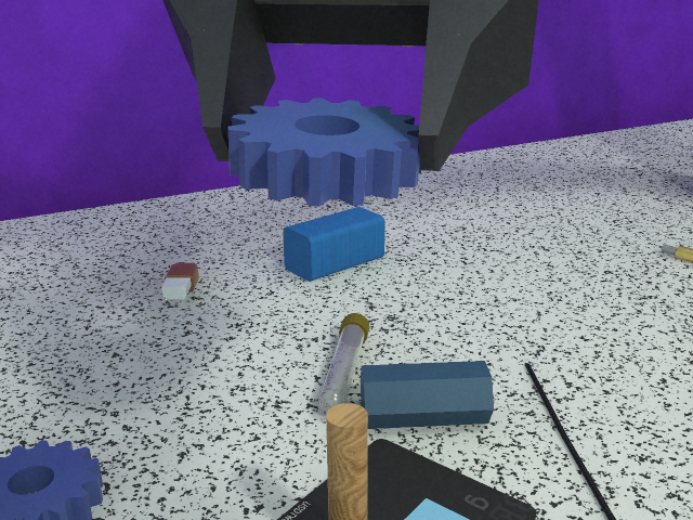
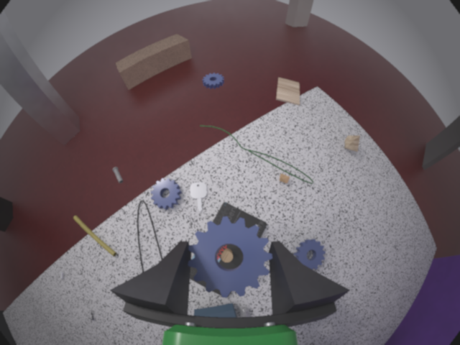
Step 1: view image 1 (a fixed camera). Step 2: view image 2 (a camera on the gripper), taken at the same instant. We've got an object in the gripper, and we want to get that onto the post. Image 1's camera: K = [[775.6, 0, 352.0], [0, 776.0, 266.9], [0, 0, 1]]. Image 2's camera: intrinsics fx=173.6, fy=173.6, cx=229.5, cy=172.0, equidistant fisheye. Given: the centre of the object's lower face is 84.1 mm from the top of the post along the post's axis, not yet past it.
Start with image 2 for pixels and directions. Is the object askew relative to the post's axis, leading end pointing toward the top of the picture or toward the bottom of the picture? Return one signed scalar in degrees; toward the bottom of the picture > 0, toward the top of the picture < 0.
3
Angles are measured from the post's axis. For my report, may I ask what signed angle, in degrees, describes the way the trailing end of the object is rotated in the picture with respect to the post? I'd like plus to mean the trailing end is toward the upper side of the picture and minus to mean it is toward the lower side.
+3°
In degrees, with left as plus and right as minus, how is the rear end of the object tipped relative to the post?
+3°
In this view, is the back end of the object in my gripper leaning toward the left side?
Yes
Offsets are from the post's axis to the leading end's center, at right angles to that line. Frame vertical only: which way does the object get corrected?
Toward the bottom
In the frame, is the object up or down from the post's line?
It's up from the line in the frame.
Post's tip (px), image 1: x=347, y=414
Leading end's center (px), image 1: x=325, y=169
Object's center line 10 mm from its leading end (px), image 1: x=326, y=133
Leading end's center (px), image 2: x=230, y=256
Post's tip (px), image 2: x=226, y=256
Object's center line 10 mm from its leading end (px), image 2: x=229, y=257
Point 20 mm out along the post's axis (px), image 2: x=226, y=258
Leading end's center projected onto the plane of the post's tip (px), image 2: x=230, y=250
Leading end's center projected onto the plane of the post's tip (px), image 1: x=331, y=427
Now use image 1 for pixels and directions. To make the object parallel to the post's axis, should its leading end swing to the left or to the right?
Right
